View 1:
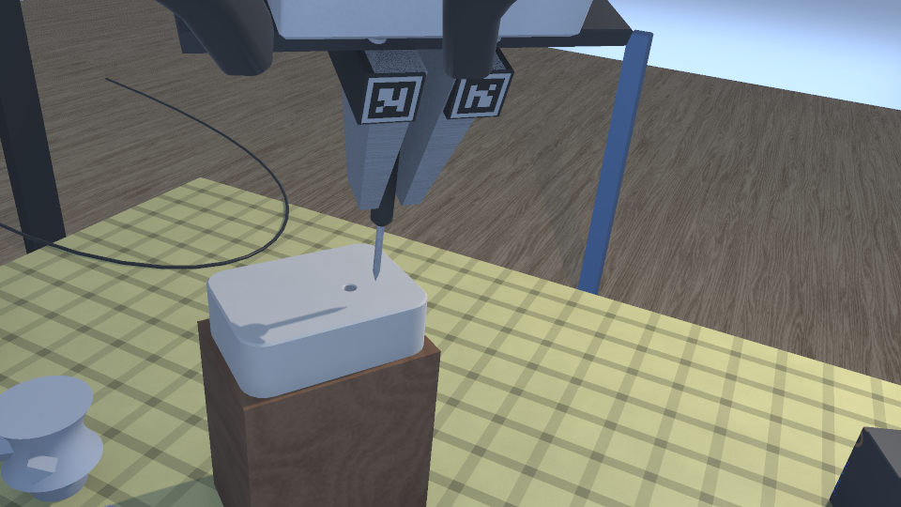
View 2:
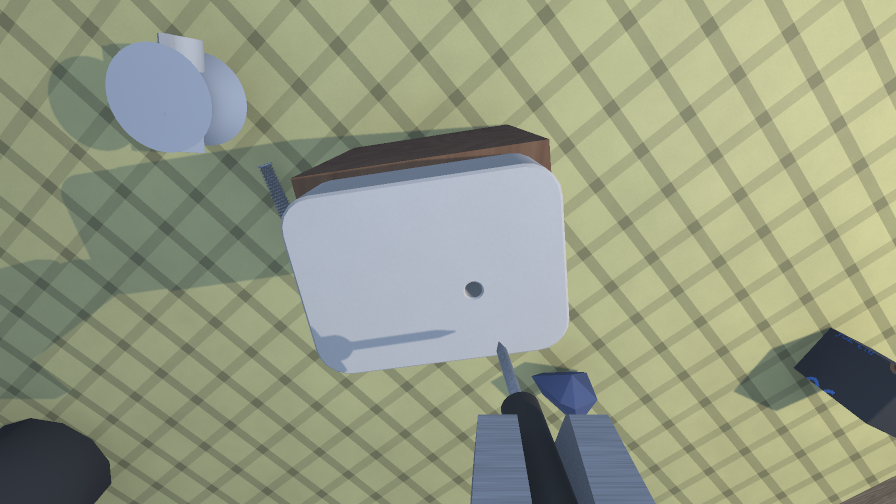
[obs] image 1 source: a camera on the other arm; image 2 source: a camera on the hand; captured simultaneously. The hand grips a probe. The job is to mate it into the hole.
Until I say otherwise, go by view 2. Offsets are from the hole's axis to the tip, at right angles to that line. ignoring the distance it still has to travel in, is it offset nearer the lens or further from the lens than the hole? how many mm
further from the lens, 12 mm
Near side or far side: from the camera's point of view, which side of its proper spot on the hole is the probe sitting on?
Far side
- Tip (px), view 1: (375, 280)
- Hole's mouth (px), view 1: (349, 287)
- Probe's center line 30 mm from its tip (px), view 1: (382, 206)
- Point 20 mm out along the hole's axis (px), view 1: (350, 241)
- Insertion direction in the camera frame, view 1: [-0.08, 0.87, 0.48]
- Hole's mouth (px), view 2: (473, 290)
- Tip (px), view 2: (498, 342)
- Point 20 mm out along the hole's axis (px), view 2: (478, 327)
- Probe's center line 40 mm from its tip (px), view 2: (538, 466)
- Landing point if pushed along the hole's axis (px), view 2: (495, 325)
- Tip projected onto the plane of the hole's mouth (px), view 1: (374, 299)
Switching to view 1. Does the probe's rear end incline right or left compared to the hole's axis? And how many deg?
Right, 3°
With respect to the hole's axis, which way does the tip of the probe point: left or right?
Left
